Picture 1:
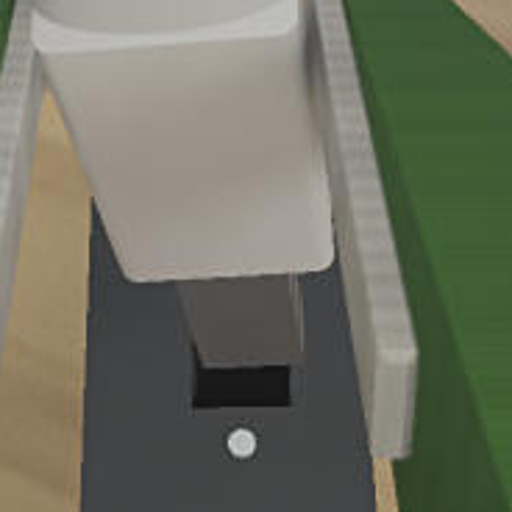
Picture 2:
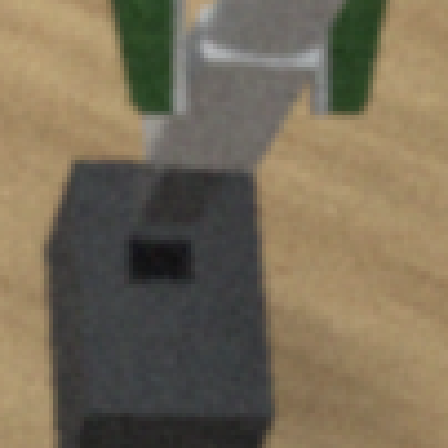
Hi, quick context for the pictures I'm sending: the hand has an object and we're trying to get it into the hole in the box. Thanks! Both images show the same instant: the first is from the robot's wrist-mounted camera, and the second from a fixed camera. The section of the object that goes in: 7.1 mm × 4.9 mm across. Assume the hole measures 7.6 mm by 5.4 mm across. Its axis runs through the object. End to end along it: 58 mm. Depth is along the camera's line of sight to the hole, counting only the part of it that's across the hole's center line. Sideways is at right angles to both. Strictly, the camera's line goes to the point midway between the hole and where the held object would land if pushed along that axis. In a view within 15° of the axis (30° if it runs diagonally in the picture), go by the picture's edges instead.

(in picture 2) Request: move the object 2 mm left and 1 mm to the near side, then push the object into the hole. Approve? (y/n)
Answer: No. That move goes the wrong way. Swing the object's rear end 5° left, pivoting on its lower end. Shift the object 2 mm right and 1 mm to the near side. Then guide it straight in.
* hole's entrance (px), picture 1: (240, 372)
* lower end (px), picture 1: (254, 335)
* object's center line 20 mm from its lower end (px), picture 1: (219, 203)
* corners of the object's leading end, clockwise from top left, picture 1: (204, 306), (302, 300), (305, 365), (204, 370)
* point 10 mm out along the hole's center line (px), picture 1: (236, 320)
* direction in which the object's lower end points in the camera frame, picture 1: [0.16, 0.59, 0.79]
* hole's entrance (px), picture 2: (160, 260)
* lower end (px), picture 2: (164, 207)
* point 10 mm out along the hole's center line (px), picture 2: (174, 222)
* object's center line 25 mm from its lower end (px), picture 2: (219, 109)
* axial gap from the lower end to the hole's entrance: 11 mm
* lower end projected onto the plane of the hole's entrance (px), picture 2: (149, 248)
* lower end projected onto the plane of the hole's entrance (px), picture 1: (257, 391)

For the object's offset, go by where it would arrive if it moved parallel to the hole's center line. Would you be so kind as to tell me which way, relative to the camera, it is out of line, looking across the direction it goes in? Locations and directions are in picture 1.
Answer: Toward the camera
